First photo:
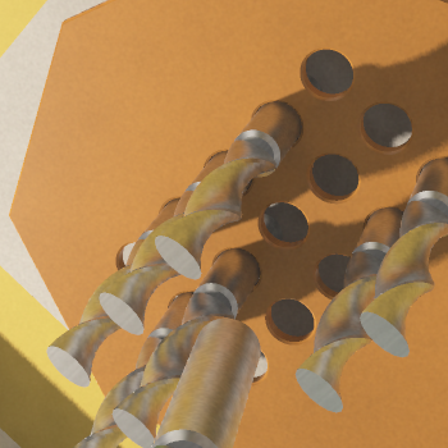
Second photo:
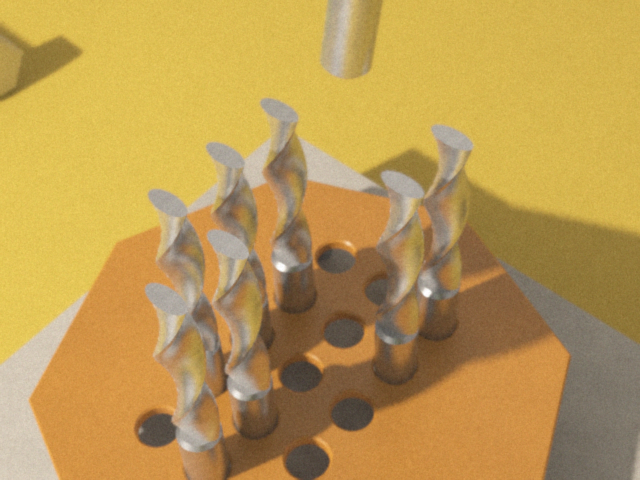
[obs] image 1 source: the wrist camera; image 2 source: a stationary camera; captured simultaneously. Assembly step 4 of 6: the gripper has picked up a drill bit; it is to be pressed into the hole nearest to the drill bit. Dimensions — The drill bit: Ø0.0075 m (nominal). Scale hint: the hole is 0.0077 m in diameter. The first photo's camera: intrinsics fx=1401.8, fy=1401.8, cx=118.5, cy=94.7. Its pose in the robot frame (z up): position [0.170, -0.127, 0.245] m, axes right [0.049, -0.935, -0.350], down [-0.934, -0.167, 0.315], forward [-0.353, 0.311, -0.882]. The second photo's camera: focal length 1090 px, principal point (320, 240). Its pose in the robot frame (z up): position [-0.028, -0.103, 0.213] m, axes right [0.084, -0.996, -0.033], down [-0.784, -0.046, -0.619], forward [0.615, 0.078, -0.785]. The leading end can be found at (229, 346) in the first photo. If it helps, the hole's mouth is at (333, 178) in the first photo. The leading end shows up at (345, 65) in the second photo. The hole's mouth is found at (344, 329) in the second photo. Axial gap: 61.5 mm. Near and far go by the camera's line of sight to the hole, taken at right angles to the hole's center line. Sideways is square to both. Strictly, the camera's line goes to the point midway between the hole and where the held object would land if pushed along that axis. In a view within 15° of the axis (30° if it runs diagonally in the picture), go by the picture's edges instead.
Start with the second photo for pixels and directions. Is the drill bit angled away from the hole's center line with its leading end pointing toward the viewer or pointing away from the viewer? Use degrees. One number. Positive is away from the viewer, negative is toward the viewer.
-6
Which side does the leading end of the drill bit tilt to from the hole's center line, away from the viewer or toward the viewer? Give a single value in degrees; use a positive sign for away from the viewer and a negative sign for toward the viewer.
-6
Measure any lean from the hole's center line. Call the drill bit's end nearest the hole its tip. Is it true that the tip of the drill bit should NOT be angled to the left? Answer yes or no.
yes
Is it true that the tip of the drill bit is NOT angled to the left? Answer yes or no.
no
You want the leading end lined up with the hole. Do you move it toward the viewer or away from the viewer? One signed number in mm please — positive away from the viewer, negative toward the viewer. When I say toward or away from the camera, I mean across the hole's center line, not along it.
-3.7
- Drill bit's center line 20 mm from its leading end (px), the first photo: (200, 424)
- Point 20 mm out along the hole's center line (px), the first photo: (303, 230)
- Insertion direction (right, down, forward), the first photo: [0.35, -0.31, 0.88]
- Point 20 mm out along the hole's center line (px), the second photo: (342, 263)
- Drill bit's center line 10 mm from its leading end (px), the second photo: (354, 6)
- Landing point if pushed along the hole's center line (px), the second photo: (350, 312)
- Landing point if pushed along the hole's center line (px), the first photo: (341, 156)
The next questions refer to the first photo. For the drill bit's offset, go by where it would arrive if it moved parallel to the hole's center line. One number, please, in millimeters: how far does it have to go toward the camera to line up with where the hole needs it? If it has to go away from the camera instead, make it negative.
-3.9 mm
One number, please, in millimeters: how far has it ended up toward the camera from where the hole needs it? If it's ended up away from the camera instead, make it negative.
+3.9 mm
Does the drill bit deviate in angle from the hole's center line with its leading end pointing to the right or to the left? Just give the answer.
Left
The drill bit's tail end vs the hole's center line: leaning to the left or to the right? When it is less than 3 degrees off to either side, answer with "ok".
Right
